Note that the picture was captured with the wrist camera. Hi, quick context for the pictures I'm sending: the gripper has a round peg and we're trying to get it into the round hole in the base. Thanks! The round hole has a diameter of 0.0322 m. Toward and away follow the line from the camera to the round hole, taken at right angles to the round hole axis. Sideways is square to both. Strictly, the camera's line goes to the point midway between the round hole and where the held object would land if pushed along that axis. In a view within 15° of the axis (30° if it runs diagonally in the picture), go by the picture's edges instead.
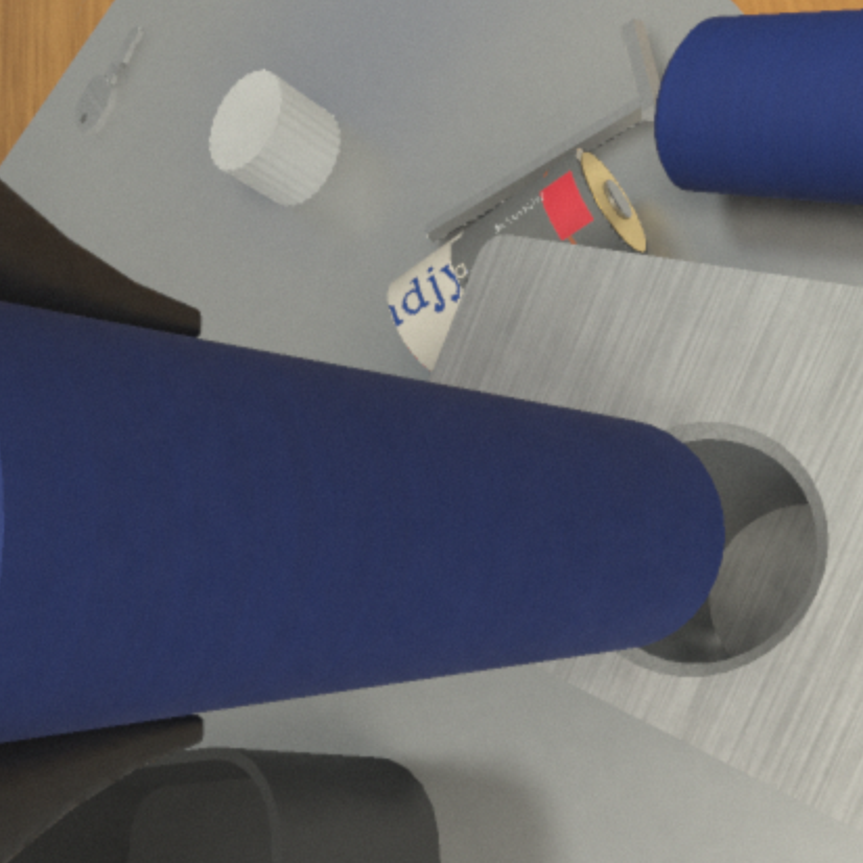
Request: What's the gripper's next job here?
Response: Tilt the round peg's back end 9.4 degrees toward the top of the picture and 4.2 degrees to the far side, pivoting on its tip. Move the round peg 2 mm toward the top of the picture and 5 mm to the near side. Then slide it straight in.
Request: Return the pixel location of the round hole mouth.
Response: [688, 547]
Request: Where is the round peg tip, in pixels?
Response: [615, 534]
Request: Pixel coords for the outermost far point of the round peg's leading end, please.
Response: [533, 501]
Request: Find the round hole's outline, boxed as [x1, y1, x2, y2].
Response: [583, 436, 811, 662]
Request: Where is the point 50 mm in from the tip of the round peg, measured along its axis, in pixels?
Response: [383, 530]
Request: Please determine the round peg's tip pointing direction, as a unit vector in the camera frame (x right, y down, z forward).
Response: [0.70, 0.00, 0.71]
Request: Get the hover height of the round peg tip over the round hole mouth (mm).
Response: 12 mm
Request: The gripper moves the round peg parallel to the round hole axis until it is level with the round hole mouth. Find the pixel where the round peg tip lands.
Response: [654, 550]
